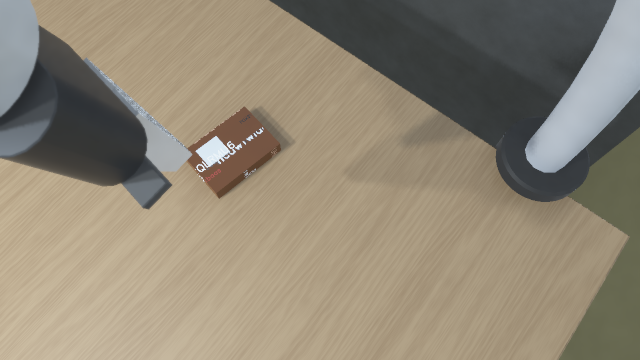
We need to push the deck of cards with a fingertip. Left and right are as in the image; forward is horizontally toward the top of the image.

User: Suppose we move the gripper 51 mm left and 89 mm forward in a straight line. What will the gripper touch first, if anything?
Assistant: Nothing
